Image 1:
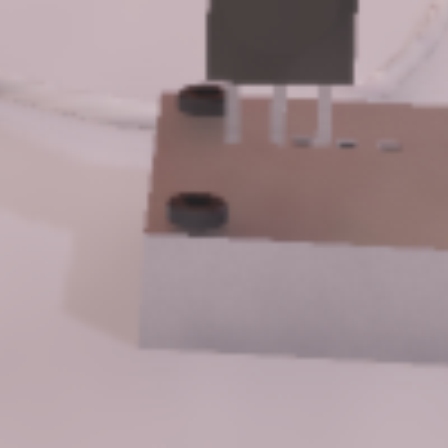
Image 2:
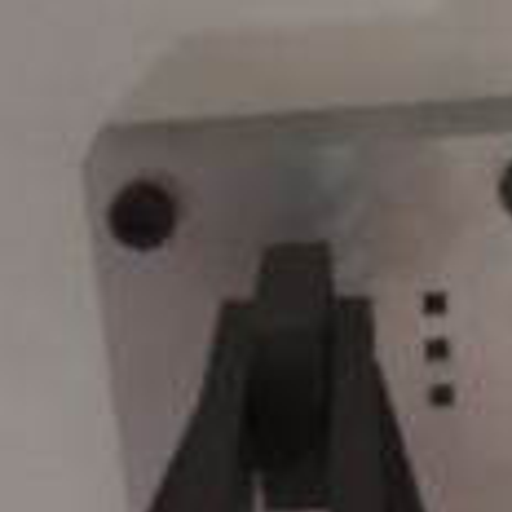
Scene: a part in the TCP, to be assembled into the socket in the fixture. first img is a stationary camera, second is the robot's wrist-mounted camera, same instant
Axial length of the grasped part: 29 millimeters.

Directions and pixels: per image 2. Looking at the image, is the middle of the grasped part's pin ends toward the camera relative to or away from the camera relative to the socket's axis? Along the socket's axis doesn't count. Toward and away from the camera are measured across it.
toward
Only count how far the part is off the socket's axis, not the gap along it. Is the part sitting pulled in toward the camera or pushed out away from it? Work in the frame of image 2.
Pulled in toward the camera, 7.4 mm.
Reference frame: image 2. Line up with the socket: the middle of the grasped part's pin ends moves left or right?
right
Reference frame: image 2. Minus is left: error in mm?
-12.7 mm
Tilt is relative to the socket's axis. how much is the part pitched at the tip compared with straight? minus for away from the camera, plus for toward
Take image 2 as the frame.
-2.2°
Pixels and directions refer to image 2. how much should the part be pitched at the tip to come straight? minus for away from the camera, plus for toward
+2.2°
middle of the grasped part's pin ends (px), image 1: (277, 142)
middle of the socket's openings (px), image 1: (347, 143)
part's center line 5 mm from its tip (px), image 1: (279, 99)
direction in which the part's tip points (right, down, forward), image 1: [0.02, 0.88, 0.48]
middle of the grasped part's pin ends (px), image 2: (307, 297)
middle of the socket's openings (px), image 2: (438, 351)
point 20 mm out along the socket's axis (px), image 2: (446, 443)
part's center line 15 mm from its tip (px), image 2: (300, 355)
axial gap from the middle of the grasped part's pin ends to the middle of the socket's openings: 3.9 mm
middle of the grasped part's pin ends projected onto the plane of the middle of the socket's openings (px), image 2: (309, 282)
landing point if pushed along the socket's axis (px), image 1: (275, 175)
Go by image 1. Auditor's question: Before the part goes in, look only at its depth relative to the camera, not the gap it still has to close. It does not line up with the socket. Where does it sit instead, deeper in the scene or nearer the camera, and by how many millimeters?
Nearer the camera, 12.5 mm
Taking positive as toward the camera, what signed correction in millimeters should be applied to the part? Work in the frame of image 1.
-12.5 mm
